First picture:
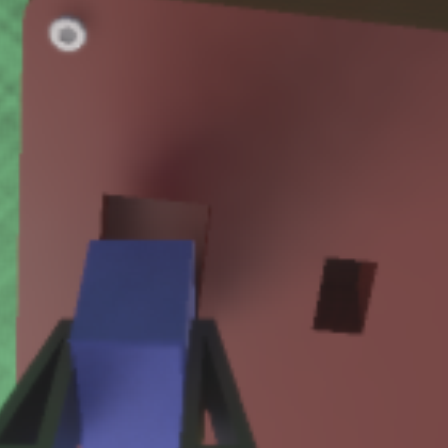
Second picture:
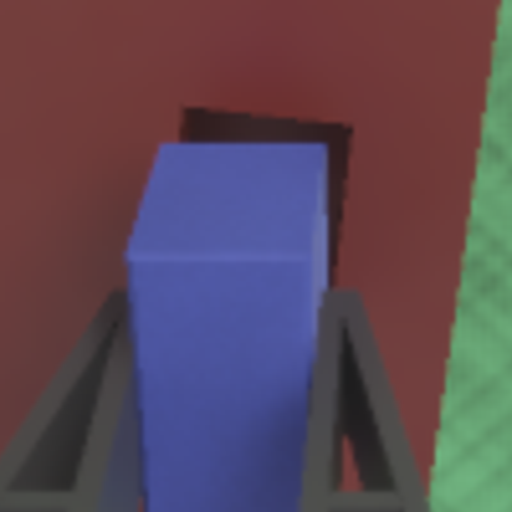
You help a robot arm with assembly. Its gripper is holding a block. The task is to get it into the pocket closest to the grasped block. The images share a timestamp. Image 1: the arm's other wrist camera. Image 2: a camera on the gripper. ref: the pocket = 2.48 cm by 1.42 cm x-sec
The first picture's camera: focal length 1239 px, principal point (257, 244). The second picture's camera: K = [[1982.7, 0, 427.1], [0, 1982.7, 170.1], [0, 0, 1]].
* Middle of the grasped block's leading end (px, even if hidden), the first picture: (146, 311)
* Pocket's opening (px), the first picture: (150, 277)
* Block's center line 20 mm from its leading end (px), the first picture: (133, 414)
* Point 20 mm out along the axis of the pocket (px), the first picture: (138, 371)
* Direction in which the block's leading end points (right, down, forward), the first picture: [0.00, -0.56, 0.83]
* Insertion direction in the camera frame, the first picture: [0.00, -0.55, 0.83]
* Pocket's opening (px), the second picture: (254, 249)
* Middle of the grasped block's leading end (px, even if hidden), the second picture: (249, 273)
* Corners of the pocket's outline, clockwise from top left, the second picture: (181, 106), (353, 125), (322, 384), (161, 367)
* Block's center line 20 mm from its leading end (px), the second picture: (226, 394)
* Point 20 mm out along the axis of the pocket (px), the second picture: (234, 364)
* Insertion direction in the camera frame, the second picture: [0.00, -0.40, 0.92]
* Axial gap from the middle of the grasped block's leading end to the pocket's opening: 0.65 cm
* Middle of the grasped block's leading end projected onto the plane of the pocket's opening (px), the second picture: (255, 239)
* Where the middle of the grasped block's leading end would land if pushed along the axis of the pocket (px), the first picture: (149, 283)

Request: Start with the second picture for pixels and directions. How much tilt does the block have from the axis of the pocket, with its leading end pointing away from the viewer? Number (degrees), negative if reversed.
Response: 0

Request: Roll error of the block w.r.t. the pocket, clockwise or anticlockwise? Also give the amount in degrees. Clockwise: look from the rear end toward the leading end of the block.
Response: Anticlockwise, 7°
